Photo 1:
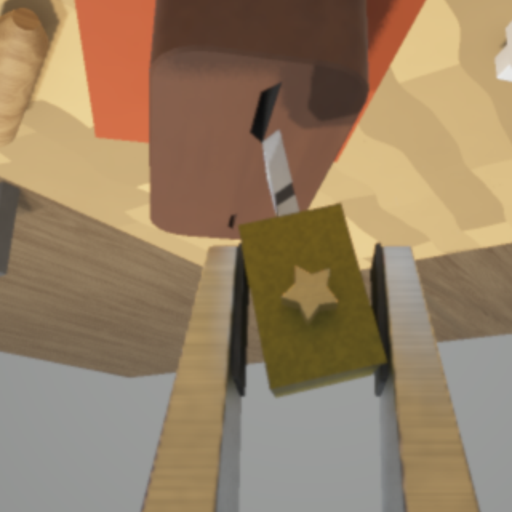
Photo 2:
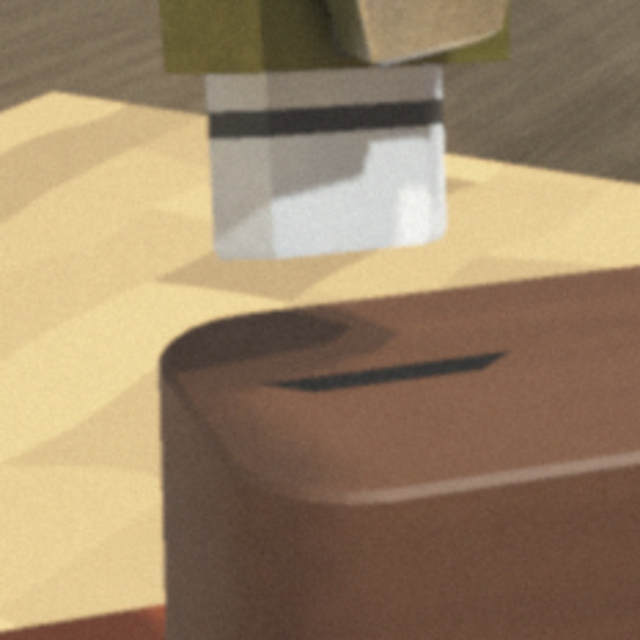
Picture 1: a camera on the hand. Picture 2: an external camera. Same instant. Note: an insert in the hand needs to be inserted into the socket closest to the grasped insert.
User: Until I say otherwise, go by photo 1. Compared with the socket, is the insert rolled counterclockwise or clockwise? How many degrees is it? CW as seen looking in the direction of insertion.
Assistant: counterclockwise, 12°

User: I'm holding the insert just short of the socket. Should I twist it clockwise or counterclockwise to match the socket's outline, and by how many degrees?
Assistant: Clockwise, 12 degrees.

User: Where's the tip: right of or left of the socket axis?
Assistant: right

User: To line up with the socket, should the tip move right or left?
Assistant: left

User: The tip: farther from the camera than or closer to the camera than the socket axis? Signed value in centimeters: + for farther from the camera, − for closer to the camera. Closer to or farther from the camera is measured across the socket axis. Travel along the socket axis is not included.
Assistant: -0.4

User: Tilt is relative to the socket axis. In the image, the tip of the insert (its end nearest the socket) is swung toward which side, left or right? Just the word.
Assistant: left

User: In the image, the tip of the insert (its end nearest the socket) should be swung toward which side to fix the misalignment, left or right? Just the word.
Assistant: right

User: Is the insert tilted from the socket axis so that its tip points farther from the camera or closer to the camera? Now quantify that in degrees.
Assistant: closer, 4°

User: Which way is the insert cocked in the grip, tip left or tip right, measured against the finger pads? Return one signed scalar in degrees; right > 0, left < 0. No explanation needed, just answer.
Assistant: -13
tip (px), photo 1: (272, 156)
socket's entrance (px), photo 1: (263, 114)
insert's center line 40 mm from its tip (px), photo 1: (319, 353)
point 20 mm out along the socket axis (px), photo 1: (261, 201)
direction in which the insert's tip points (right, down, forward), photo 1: [-0.23, -0.94, 0.24]
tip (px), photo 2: (343, 249)
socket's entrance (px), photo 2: (393, 374)
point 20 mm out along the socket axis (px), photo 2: (394, 166)
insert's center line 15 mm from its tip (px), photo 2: (336, 83)
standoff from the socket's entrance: 1.2 cm
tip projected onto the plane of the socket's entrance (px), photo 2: (343, 373)
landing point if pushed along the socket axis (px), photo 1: (273, 104)

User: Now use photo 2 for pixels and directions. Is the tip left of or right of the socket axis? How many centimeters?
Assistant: left, 0.5 cm
